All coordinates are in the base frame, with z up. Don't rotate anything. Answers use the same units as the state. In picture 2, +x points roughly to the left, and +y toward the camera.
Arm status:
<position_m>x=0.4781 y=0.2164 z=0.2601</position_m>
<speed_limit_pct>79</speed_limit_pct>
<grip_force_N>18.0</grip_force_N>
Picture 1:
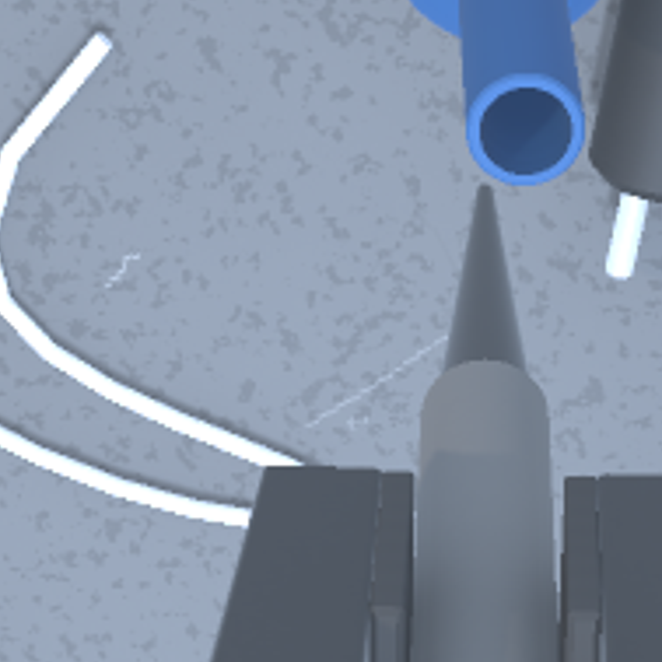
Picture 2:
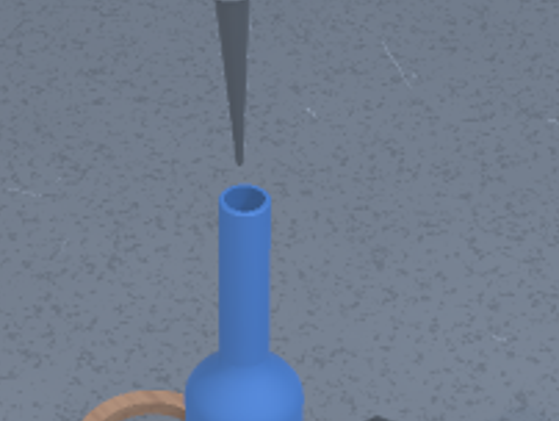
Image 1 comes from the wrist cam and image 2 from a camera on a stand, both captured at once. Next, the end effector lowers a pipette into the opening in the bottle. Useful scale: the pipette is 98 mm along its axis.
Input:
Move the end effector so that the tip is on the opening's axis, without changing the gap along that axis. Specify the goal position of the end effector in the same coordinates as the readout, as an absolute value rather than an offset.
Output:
x=0.4767 y=0.2119 z=0.2601

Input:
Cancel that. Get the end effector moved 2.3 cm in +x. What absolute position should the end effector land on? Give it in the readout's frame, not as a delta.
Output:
x=0.5011 y=0.2164 z=0.2601
